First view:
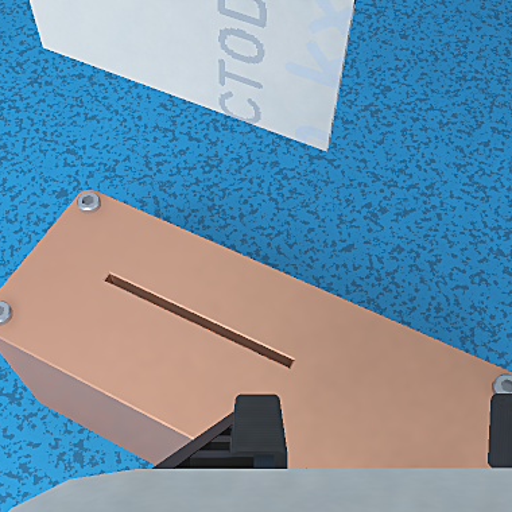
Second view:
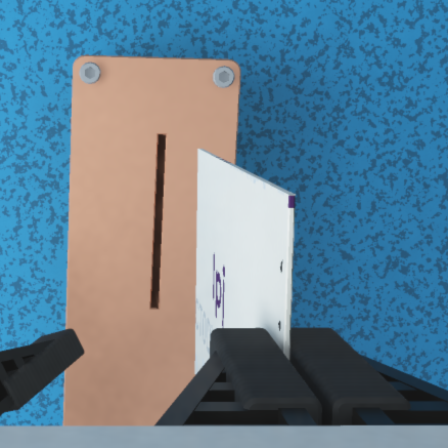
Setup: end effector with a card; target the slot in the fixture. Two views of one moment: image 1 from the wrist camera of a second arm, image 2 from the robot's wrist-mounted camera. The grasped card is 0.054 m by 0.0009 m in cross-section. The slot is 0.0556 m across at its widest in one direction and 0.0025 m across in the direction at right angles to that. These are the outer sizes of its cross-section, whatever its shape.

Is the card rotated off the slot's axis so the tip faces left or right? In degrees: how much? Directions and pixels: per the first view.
left, 2 degrees
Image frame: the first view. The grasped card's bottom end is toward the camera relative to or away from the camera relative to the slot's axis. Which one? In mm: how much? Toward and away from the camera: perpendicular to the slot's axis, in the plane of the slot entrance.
away, 3.8 mm
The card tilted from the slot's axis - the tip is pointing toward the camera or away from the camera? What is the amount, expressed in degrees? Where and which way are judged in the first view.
0 degrees
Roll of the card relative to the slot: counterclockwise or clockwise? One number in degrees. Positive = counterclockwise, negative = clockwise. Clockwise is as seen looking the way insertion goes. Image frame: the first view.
2
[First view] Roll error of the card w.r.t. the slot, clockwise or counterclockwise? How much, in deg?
counterclockwise, 2 degrees
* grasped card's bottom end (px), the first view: (179, 96)
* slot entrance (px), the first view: (195, 318)
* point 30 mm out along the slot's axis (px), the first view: (184, 251)
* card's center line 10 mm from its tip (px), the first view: (174, 45)
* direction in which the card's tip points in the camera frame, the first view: [-0.02, 0.49, 0.87]
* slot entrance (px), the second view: (158, 222)
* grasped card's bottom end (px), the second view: (198, 263)
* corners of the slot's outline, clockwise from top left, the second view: (158, 134), (166, 134), (158, 308), (150, 308)
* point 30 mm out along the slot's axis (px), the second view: (165, 236)
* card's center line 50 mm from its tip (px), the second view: (237, 321)
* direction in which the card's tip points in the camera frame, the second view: [-0.01, -0.17, 0.99]
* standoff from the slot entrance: 69.7 mm
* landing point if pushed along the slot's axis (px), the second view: (173, 224)
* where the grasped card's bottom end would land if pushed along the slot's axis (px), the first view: (205, 303)
